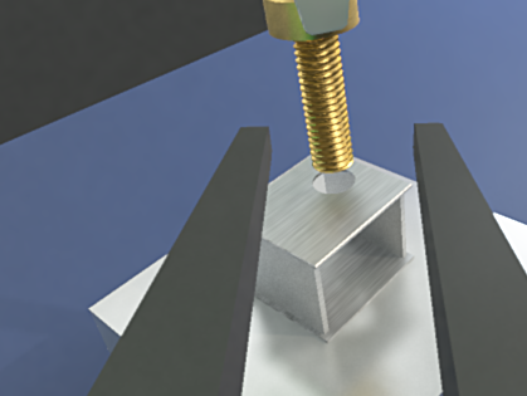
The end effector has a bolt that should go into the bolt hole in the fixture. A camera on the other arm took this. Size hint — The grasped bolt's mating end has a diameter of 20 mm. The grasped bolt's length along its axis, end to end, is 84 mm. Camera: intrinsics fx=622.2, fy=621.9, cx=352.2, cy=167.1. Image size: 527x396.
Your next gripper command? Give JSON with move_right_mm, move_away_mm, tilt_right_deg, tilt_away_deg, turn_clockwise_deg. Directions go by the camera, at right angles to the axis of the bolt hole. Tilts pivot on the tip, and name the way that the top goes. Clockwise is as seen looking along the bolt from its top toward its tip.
{"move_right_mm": -0.6, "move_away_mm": 3.8, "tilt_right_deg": 1, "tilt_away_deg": -5, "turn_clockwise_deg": 0}
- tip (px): (333, 163)
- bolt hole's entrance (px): (333, 180)
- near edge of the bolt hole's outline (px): (335, 193)
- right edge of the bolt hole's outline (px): (355, 178)
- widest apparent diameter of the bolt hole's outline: 43 px
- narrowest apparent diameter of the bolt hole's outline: 25 px
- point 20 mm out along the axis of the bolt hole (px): (329, 146)
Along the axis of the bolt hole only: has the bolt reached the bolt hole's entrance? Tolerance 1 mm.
no
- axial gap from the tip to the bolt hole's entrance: 12.6 mm
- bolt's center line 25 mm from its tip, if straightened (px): (327, 117)
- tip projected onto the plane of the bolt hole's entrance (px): (335, 185)
